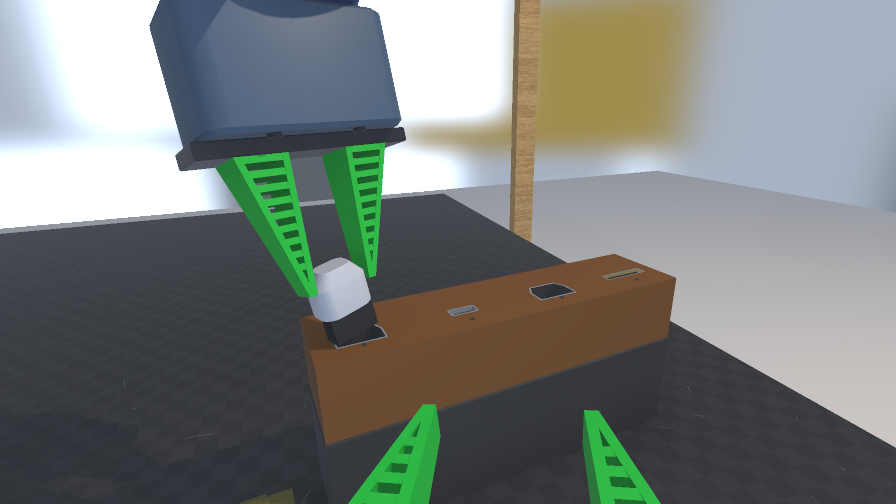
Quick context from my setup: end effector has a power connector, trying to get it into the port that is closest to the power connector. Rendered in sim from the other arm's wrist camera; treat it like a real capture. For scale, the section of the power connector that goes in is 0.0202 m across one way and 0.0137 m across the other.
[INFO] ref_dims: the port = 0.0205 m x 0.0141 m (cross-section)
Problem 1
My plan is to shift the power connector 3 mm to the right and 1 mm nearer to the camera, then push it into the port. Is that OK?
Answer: Not yet. Tilt the power connector's top 9° to the right and 3° further from the camera, pivoting on its tip. Roll it 20° clockwise, as seen from its top. Then make that move, and slide it straight in.
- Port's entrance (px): [358, 334]
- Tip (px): [350, 329]
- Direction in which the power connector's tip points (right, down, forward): [0.17, 0.90, 0.40]
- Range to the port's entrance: 19.8 cm
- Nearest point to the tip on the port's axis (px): [357, 329]
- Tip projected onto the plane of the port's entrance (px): [350, 334]
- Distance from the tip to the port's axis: 3 mm
